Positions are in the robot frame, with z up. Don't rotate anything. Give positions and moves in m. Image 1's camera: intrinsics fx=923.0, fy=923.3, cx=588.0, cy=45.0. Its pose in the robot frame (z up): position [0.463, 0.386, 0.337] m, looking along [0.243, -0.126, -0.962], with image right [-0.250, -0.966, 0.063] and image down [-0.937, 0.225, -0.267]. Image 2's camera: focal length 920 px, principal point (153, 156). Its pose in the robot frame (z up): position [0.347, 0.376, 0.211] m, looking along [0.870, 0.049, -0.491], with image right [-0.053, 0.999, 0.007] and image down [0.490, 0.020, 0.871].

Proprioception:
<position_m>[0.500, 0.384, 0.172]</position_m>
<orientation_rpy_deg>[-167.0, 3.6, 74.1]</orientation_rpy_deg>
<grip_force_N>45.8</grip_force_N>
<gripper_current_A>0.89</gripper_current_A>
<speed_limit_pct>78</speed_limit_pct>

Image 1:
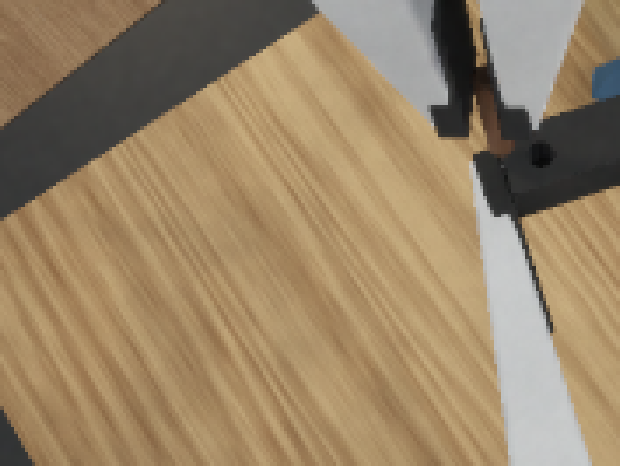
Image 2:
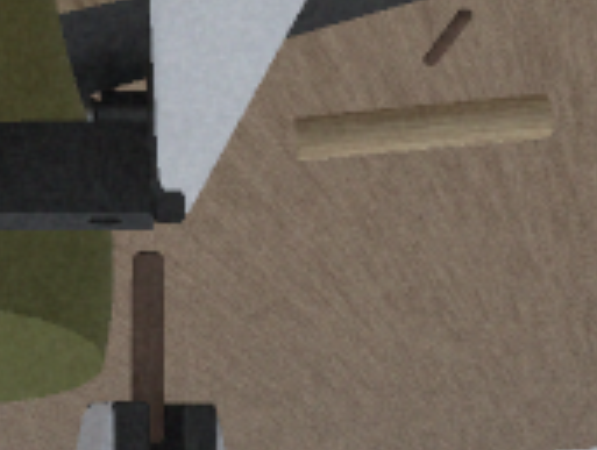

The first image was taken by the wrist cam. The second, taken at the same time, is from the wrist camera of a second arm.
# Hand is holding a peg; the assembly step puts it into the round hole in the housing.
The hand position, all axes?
[0.500, 0.384, 0.172]
